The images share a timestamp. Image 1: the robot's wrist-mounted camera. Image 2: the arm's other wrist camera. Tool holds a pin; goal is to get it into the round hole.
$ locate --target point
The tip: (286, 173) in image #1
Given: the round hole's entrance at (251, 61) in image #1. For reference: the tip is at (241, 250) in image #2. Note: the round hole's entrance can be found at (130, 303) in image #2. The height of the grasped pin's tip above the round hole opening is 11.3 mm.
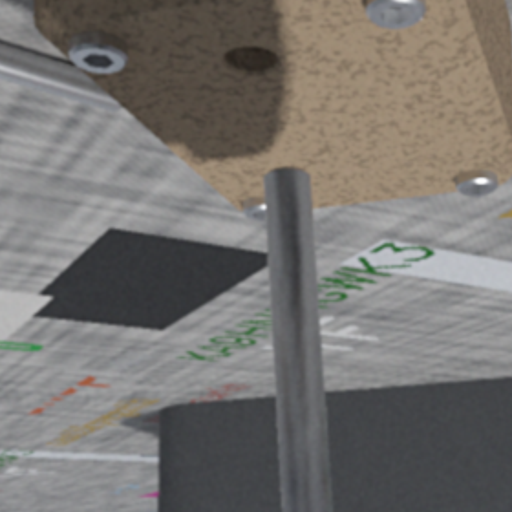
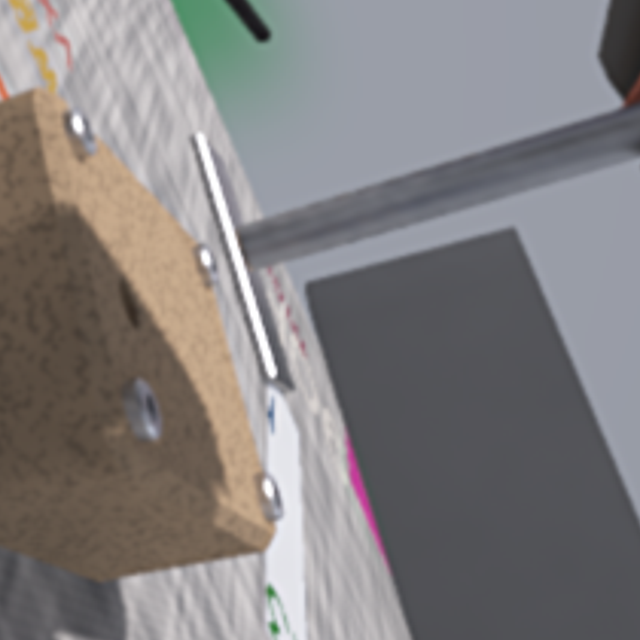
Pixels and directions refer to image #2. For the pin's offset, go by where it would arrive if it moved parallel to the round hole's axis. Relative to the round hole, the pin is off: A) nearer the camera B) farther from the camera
B

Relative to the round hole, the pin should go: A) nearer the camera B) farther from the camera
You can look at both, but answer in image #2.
A

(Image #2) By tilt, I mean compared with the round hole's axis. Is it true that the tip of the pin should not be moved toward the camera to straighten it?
Yes

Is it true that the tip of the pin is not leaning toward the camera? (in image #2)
No

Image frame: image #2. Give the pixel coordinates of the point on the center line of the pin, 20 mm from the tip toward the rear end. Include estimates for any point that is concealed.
(459, 184)

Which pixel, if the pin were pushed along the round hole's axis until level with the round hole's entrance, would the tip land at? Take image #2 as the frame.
(130, 282)

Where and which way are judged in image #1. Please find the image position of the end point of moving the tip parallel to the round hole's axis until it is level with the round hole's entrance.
(285, 65)

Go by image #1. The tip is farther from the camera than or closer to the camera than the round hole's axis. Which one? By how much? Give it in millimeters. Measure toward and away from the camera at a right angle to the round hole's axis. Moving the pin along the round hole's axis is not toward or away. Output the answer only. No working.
1 mm farther

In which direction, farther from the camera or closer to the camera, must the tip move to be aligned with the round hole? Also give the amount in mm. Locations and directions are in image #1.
1 mm closer
